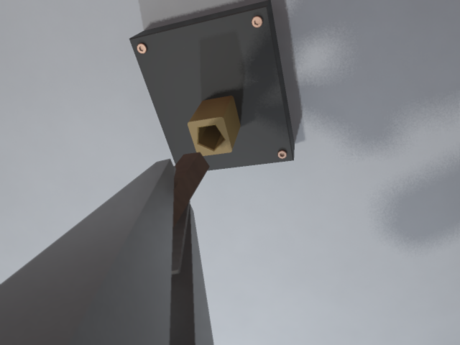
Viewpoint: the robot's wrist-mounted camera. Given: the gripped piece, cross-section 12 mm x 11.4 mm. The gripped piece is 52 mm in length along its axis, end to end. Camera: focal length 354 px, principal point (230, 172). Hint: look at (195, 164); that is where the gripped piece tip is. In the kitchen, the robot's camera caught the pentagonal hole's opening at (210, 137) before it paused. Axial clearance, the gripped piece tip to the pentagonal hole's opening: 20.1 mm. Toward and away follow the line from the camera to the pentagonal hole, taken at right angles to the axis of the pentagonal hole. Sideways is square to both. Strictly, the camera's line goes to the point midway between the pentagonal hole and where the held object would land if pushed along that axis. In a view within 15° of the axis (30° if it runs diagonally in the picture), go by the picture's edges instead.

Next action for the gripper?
Tilt the gripped piece's tail end 4 degrees right and 2 degrees away from the camera, pivoting on its leading end. Shift the gripped piece 0.7 mm right and 2.9 mm toward the camera. Then push it straight in.
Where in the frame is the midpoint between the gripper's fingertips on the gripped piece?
(176, 185)
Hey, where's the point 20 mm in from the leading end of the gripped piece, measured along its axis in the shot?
(178, 188)
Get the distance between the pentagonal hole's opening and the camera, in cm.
16.4 cm
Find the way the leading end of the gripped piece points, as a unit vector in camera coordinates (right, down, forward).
[0.22, -0.47, 0.86]
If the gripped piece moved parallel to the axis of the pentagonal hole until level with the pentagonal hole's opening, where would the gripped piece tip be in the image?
(206, 141)
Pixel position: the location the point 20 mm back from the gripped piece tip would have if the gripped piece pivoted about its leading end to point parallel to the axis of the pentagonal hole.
(181, 191)
